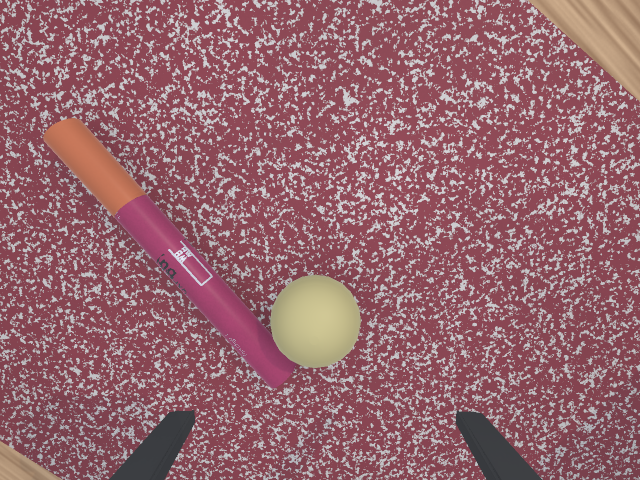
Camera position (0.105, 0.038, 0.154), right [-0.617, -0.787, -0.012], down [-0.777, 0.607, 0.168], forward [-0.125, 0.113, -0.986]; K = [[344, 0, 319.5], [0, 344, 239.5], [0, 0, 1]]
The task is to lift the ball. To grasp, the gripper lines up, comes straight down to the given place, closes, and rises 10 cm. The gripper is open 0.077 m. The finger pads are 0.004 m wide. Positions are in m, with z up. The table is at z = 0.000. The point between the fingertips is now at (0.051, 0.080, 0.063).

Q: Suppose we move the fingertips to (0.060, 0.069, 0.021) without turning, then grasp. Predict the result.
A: It's held firmly, and lifts cleanly.

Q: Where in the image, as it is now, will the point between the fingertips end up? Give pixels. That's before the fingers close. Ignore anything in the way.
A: (331, 317)

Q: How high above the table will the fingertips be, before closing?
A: 0.021 m

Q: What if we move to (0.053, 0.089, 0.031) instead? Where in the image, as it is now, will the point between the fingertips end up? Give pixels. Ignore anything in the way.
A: (301, 370)

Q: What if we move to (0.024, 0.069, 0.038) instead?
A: (391, 405)

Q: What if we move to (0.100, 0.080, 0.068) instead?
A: (211, 296)

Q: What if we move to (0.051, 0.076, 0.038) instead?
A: (332, 365)
